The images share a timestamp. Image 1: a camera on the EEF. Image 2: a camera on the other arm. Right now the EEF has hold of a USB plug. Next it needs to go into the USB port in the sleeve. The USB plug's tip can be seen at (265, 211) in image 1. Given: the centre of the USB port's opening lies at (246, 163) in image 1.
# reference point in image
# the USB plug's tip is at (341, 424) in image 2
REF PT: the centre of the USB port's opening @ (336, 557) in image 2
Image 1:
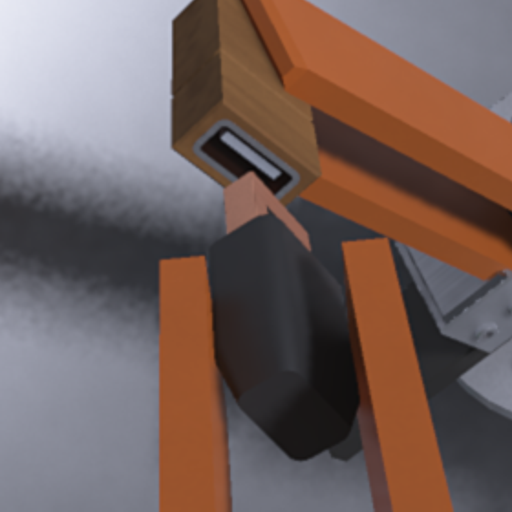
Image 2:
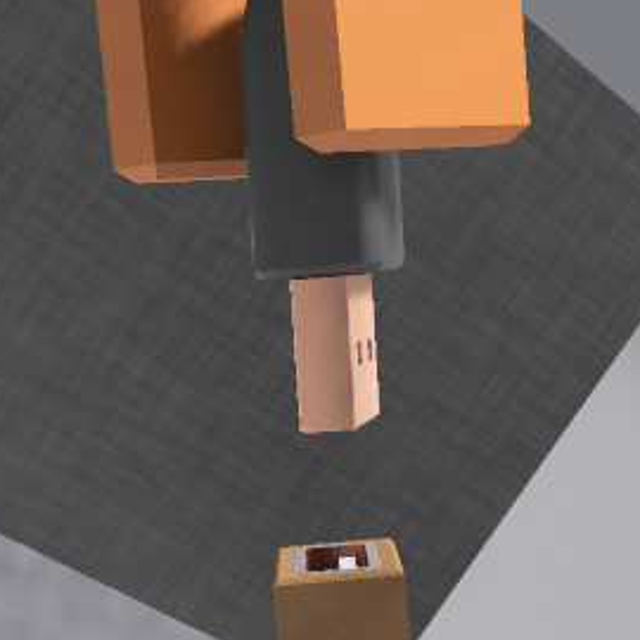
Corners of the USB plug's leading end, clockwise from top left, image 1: (221, 188), (251, 169), (308, 233), (279, 251)
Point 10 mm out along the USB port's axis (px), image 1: (250, 207)
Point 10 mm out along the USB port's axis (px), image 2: (325, 436)
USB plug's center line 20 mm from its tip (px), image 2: (325, 171)
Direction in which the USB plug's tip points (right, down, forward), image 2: [0.08, 0.99, 0.14]
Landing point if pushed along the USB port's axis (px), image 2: (353, 558)
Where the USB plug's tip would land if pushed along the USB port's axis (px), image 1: (260, 162)
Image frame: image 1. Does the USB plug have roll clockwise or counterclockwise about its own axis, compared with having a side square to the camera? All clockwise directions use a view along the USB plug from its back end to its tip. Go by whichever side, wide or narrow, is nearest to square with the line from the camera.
Counterclockwise
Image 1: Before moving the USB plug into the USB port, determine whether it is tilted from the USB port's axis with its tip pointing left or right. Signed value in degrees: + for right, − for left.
-1.5
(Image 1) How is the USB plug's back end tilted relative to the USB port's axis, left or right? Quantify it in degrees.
Right, 1.5 degrees
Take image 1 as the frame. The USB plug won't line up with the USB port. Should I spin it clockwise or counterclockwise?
Spin it 10.8° counterclockwise.
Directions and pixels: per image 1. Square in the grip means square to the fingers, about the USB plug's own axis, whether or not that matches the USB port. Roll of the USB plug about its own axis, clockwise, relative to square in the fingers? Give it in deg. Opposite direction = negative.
-30.5
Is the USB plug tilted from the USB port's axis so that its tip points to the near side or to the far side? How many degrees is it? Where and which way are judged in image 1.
Far side, 0.6 degrees
